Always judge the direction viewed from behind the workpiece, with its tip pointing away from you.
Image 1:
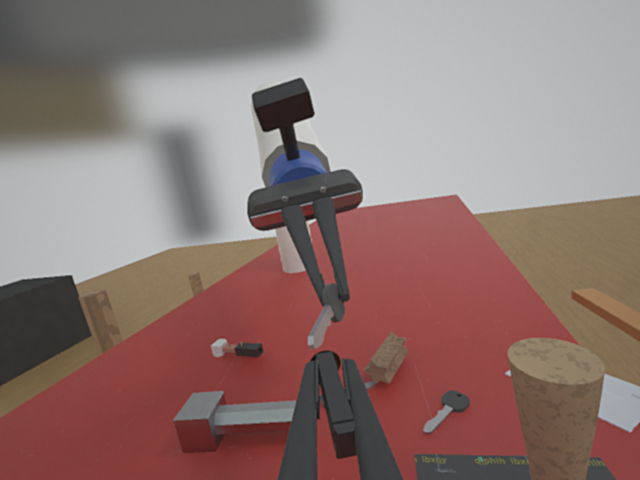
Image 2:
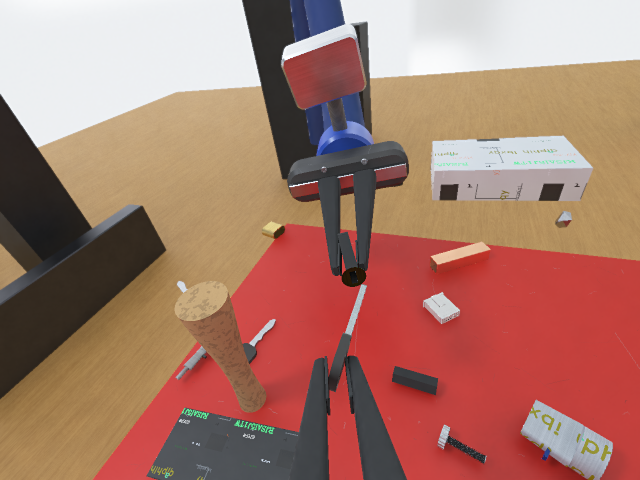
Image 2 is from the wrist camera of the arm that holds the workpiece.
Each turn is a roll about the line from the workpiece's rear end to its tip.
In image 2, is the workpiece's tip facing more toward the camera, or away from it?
away
